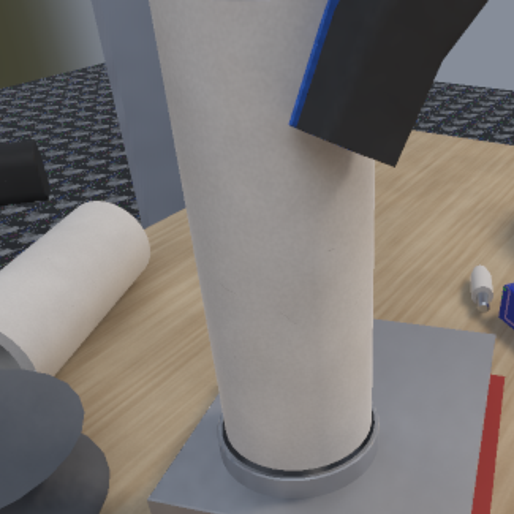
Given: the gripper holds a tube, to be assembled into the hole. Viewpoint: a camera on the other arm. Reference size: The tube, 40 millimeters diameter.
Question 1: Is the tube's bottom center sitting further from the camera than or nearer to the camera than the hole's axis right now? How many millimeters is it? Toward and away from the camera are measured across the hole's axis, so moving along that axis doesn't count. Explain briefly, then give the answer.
Bottom at (299, 418), hole at (298, 420)
Gap along the axis ≈ 1.9 mm
Pushed straight in, it lands at (299, 423)
Its miss has a component of 2.7 px nearer to the camera
Scale that way ≈ 2.38 px/mm
Offset = 2.7 / 2.38 = 1.1 mm
So: nearer, 1.1 mm

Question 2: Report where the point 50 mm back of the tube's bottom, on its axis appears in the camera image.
(285, 251)

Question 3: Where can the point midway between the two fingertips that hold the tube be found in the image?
(268, 118)

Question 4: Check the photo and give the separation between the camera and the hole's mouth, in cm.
17.6 cm

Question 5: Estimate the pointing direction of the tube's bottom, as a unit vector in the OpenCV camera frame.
[0.01, 0.79, 0.62]

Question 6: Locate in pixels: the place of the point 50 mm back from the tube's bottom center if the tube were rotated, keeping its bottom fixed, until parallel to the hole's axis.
(285, 251)
